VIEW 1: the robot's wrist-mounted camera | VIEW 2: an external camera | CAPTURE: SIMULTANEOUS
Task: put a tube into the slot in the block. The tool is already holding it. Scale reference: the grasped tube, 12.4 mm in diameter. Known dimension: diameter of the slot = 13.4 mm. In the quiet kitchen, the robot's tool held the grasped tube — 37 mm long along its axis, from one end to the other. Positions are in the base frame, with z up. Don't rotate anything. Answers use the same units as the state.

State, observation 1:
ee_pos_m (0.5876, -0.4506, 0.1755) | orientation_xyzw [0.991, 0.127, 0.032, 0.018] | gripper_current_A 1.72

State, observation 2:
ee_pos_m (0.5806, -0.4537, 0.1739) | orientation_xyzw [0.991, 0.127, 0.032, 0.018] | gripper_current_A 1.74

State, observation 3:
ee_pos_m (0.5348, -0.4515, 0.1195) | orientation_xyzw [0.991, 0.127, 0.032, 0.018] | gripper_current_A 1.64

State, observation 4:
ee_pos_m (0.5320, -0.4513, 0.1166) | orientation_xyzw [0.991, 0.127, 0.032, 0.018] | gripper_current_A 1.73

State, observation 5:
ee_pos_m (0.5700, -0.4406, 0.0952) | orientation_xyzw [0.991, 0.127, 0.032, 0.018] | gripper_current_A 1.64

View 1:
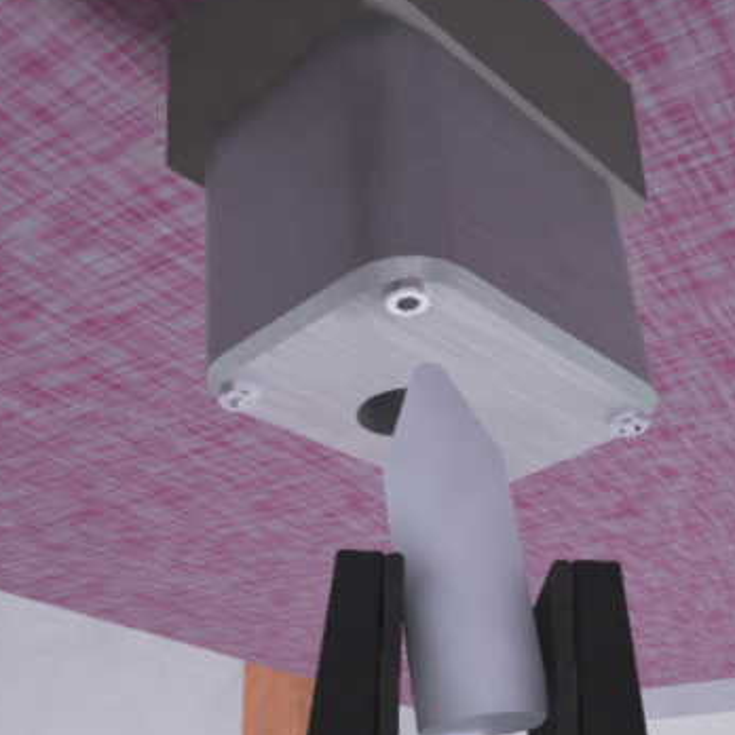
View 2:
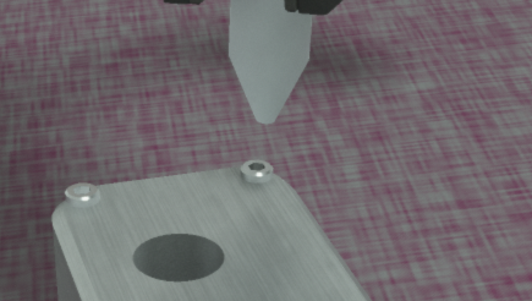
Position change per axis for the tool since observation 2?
(-0.0106, 0.0131, -0.0787)
